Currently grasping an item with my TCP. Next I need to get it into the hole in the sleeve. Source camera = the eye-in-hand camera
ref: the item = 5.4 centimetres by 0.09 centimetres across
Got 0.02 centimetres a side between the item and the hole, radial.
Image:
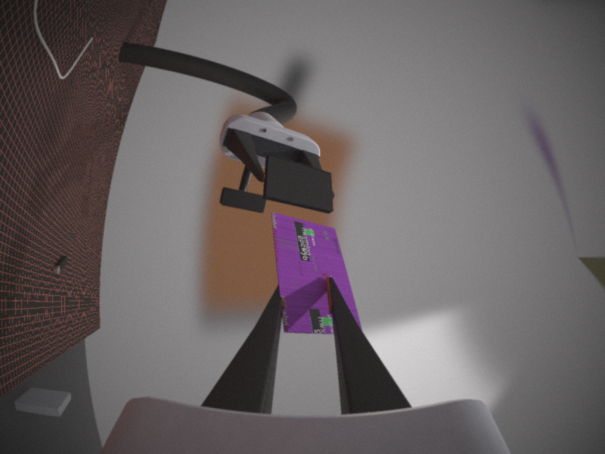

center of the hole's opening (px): (299, 205)
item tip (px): (304, 220)
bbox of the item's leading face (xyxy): [272, 212, 333, 228]
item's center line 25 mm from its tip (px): (310, 248)
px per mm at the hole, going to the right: 1.3
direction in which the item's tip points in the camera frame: [-0.14, -0.76, 0.64]
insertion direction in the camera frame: [0.00, -0.94, 0.34]
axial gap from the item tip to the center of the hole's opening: 15.6 mm
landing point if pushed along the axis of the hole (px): (304, 201)
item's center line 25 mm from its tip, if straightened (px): (305, 253)
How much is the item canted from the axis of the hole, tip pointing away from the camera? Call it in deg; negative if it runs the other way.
20
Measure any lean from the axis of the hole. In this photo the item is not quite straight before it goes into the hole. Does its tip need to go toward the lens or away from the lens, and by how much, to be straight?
Toward the lens, 20°
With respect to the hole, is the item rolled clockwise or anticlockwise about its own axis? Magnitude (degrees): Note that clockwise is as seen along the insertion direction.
1 deg clockwise
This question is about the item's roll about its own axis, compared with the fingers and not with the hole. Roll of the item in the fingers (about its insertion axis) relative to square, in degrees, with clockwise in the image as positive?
30°
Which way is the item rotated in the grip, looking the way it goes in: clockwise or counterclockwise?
clockwise
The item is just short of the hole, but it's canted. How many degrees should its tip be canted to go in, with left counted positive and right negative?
-8°
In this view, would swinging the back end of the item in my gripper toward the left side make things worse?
No
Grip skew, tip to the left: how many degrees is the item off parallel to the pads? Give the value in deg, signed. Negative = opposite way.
9
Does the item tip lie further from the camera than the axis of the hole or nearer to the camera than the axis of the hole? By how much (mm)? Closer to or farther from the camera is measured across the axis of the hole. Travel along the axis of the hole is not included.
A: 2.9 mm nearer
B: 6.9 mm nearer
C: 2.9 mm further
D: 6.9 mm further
B
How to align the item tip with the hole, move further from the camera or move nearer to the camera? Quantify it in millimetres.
6.9 mm further
